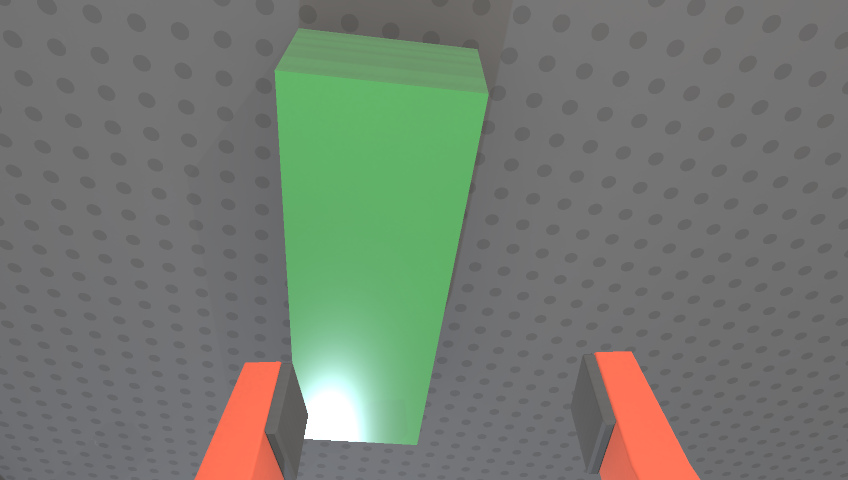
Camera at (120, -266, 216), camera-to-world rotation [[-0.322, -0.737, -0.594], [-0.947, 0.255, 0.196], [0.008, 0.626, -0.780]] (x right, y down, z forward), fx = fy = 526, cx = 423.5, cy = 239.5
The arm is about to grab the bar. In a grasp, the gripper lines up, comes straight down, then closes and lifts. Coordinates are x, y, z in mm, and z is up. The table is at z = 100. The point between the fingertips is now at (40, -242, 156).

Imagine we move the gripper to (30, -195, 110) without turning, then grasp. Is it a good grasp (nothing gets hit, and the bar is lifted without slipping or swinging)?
No.

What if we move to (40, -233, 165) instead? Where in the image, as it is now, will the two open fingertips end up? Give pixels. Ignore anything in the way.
(246, 444) and (536, 436)

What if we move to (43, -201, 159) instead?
(103, 437) and (366, 430)

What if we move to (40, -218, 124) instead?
(235, 300) and (446, 293)
